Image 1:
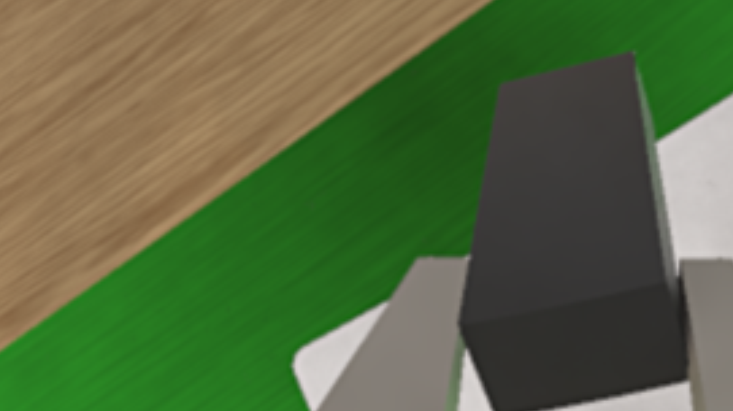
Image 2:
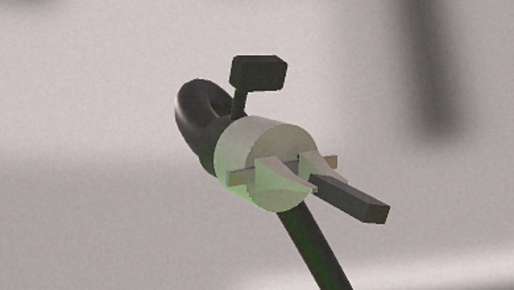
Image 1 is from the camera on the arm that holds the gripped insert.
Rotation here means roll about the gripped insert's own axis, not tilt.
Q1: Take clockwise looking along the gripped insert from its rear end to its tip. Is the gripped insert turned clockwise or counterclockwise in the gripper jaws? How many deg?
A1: 15 degrees counterclockwise
